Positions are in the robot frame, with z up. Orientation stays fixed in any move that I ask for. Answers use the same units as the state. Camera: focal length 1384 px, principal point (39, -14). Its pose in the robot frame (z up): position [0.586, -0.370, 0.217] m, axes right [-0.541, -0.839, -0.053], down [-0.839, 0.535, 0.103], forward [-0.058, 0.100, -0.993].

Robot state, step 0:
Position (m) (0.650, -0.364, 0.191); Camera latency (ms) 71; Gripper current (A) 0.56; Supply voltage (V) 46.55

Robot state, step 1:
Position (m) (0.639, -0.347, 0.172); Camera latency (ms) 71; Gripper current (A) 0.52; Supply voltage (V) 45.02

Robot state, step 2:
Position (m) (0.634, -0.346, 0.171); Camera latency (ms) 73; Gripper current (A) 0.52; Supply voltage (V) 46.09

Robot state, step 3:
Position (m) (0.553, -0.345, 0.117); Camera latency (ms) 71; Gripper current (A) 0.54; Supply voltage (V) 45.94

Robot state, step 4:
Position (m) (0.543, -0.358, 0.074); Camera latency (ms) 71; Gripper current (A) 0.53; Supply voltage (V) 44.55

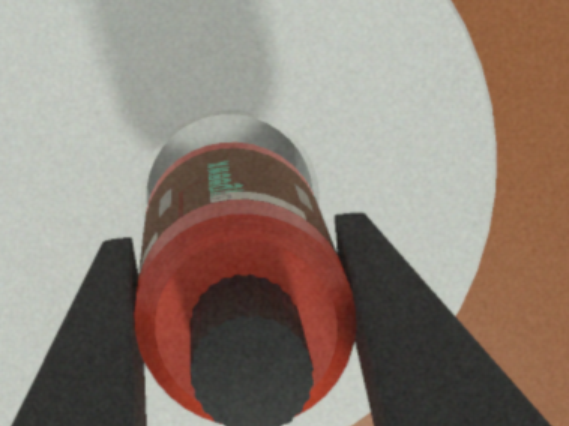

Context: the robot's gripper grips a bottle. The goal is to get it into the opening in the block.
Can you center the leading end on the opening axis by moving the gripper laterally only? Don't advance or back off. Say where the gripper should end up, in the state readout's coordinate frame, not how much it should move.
(0.542, -0.358, 0.074)
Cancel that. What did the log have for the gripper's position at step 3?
(0.553, -0.345, 0.117)
